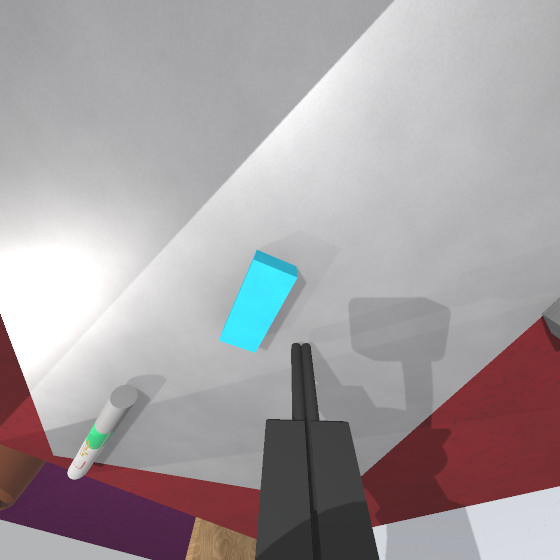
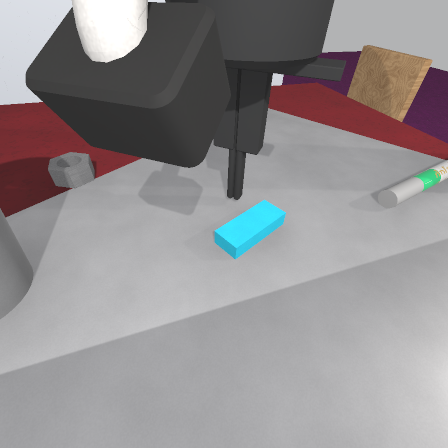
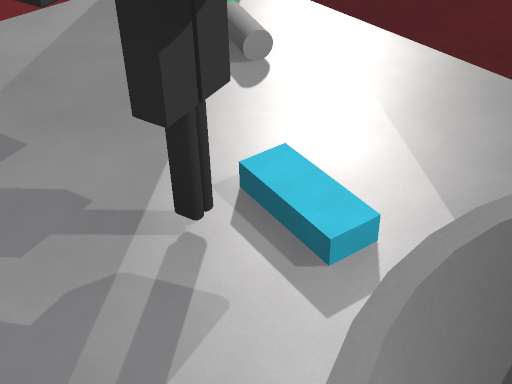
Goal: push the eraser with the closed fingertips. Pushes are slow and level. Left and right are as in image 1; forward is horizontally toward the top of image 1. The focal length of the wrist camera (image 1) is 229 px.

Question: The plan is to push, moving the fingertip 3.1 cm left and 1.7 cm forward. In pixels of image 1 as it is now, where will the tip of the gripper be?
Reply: (246, 324)

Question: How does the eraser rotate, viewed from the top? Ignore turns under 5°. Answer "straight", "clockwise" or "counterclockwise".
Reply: clockwise

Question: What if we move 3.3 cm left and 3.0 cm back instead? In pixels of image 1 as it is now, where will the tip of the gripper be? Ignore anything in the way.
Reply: (247, 379)
